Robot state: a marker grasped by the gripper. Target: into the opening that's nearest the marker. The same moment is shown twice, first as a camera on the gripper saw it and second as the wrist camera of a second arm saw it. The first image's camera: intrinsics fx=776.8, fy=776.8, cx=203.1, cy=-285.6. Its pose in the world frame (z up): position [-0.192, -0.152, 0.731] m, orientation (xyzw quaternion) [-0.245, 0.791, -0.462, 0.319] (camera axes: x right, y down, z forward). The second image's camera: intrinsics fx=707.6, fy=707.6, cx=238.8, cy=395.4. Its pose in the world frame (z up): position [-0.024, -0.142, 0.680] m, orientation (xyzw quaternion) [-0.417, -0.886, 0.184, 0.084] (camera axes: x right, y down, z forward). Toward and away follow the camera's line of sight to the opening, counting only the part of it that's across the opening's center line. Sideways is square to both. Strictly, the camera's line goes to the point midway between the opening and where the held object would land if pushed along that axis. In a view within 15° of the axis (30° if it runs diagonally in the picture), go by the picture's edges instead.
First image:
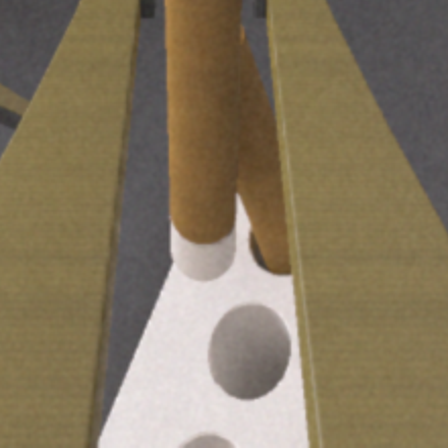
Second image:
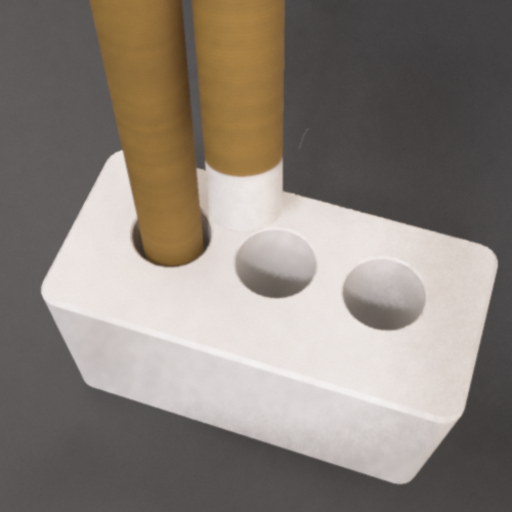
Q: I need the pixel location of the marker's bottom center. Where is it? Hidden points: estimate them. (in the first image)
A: (203, 250)
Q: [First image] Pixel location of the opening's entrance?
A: (249, 348)
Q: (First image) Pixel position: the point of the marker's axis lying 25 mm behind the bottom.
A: (203, 164)
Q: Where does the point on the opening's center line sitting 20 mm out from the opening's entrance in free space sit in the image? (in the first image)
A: (223, 288)
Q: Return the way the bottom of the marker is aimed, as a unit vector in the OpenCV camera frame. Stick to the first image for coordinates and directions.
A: [0.00, 0.92, 0.38]
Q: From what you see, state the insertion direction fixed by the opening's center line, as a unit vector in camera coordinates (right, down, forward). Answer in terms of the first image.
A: [0.28, 0.89, 0.37]
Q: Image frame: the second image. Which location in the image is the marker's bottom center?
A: (245, 213)
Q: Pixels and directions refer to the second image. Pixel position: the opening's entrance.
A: (275, 262)
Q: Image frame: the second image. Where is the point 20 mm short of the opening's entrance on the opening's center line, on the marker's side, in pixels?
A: (280, 200)
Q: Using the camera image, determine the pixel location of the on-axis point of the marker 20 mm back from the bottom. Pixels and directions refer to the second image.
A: (242, 107)
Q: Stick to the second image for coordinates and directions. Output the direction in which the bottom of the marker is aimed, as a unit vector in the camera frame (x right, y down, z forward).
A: [0.04, 0.63, 0.77]
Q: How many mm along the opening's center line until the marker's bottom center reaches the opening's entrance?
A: 21.7 mm
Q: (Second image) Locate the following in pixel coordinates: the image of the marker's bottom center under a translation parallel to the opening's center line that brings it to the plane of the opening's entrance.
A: (245, 279)
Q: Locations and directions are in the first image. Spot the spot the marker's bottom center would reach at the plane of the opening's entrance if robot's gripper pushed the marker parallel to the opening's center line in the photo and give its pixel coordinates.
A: (232, 315)
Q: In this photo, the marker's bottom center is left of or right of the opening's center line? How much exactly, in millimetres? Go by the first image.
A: 0.6 mm left
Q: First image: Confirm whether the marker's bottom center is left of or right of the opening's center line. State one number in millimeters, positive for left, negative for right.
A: 0.6
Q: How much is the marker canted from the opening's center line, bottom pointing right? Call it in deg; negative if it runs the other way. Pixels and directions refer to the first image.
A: -15
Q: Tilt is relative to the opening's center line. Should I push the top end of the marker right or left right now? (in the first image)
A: Left
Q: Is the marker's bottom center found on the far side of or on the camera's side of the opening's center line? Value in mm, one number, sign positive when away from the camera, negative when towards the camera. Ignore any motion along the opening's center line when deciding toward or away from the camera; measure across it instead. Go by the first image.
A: 7.7
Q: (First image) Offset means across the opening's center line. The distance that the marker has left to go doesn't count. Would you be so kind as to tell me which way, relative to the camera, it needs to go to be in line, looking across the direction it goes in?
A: Toward the camera
